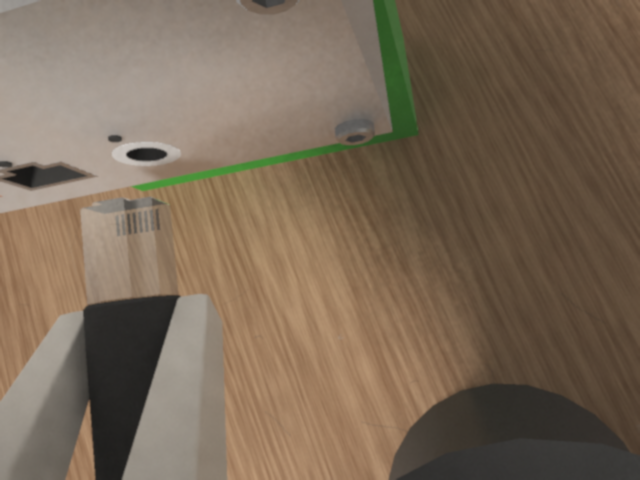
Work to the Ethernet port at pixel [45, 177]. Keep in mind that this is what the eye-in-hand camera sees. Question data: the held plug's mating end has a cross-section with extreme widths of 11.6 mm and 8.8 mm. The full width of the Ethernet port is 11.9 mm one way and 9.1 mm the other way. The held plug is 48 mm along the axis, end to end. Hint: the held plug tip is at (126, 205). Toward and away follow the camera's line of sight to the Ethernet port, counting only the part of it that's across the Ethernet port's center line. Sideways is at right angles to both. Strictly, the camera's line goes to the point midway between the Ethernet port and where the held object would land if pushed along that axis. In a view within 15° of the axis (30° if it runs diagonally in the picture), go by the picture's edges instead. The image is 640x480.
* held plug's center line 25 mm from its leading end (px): (139, 366)
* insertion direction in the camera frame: [-0.12, -0.98, 0.18]
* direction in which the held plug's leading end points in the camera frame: [-0.13, -0.98, 0.13]

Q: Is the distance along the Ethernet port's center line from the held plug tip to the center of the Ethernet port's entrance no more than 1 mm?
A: no
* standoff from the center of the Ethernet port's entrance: 9 mm
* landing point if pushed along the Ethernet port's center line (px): (123, 153)

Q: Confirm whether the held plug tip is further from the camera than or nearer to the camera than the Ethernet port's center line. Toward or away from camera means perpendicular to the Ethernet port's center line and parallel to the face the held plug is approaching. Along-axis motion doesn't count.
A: nearer

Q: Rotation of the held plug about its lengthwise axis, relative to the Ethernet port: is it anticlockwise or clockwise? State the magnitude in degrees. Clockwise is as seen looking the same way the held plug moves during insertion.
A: clockwise, 6°

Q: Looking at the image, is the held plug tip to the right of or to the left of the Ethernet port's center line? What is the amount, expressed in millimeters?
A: right, 12 mm

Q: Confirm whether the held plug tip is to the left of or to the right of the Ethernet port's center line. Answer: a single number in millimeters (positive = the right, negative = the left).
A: 12

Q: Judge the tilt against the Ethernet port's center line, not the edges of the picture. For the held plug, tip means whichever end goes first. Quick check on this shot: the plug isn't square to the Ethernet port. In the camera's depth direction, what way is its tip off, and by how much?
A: Toward the camera, 3°

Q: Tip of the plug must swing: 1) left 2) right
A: 2

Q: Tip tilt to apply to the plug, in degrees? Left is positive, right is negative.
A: -2°
